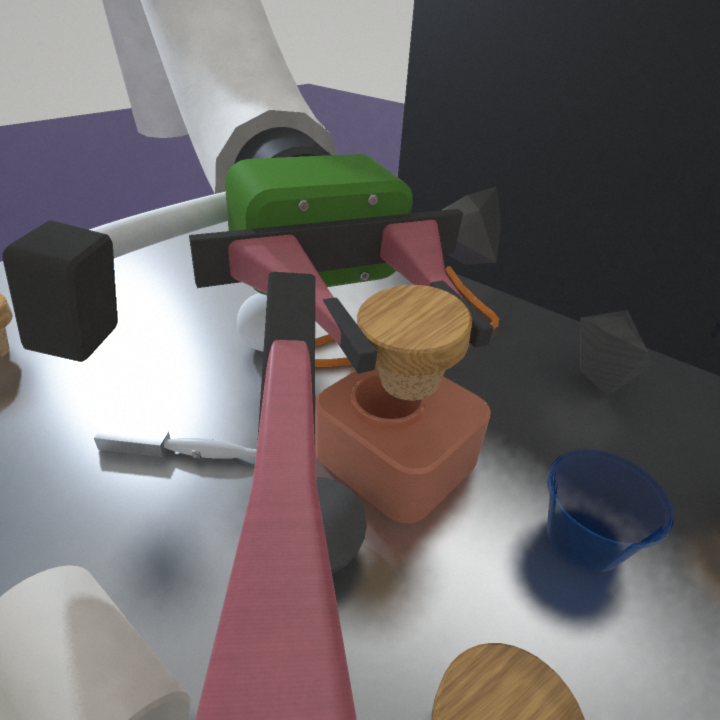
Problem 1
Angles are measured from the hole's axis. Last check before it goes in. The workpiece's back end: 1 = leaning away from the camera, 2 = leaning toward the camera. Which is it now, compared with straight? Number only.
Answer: 2
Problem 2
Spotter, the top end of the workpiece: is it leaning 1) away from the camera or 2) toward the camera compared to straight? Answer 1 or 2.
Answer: 2
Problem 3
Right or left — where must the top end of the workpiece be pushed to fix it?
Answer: It must be pushed to the right.
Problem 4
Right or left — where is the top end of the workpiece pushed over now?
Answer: It is pushed over to the left.
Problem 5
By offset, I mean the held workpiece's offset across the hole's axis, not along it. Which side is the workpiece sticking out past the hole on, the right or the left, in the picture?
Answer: right
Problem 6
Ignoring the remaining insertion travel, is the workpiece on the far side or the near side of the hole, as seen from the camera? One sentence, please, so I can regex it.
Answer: It is on the near side.
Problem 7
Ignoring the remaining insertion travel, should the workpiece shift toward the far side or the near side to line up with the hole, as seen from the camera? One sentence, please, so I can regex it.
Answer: It should shift toward the far side.
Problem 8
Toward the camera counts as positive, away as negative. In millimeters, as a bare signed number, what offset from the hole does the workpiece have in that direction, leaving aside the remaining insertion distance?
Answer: 15
